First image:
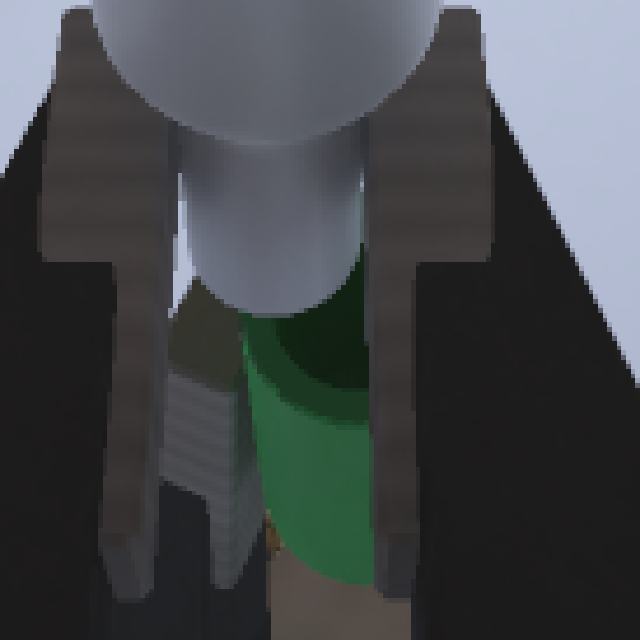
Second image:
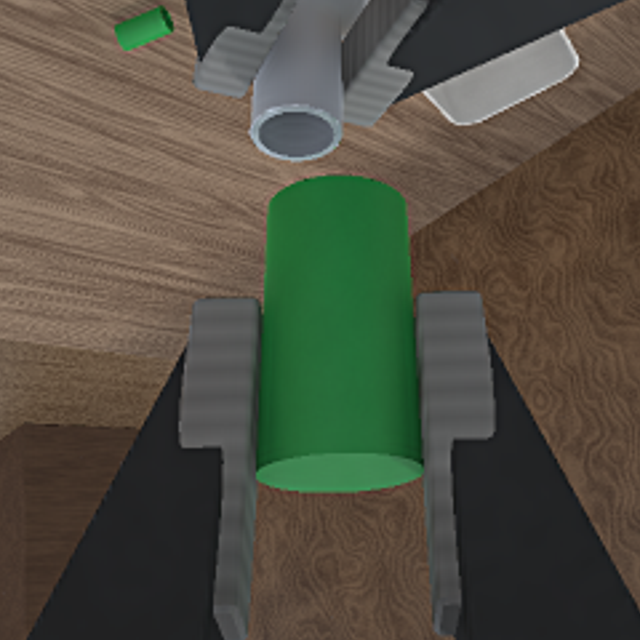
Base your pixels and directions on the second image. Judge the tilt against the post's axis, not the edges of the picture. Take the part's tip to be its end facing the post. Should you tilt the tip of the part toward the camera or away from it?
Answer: away
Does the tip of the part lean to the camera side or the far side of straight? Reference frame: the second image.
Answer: It leans to the camera side, by 5°.
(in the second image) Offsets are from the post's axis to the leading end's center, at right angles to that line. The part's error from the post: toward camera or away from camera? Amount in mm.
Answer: Away from camera, 3 mm.
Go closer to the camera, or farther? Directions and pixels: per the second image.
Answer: Closer.
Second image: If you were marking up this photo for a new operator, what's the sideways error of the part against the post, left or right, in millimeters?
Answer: Right, 6 mm
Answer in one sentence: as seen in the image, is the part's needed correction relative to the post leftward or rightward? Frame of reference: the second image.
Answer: Its needed correction is leftward.
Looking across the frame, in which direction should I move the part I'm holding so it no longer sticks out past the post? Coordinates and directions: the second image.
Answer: To the left.
